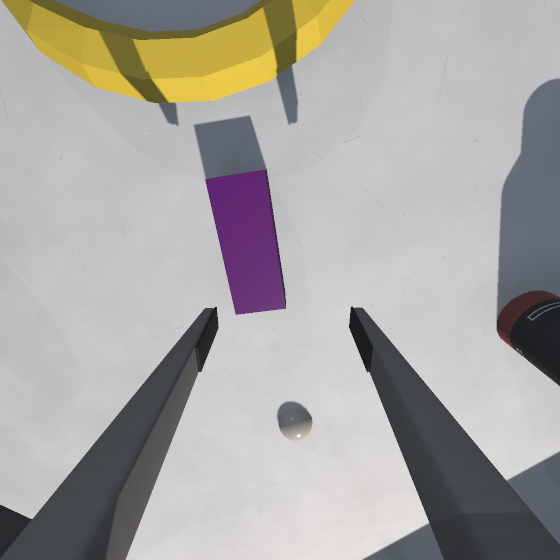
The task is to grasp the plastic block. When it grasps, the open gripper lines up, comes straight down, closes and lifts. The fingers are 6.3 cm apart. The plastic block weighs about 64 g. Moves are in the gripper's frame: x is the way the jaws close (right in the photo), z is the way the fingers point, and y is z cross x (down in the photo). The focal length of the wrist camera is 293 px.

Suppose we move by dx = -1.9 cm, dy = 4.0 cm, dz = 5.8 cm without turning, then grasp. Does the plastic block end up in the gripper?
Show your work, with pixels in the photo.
Open fingertips: [213, 326] and [301, 326]
Their height above the table: 1.6 cm
Way in: clear.
Between the pads: nothing. They close 0.8 cm to the side of it.
Answer: No

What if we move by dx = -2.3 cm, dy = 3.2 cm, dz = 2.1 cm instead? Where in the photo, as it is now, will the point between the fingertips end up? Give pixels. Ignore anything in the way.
[243, 348]

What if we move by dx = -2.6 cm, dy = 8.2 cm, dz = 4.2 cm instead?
[246, 389]

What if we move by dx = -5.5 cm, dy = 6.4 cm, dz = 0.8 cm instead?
[190, 407]

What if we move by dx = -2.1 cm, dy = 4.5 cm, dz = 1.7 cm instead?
[247, 370]

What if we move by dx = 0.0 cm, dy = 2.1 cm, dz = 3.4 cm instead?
[283, 321]

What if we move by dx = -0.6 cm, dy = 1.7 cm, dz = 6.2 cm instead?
[275, 295]

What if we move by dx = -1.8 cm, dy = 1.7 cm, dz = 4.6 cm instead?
[256, 305]

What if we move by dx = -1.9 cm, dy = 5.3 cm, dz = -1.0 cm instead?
[246, 418]
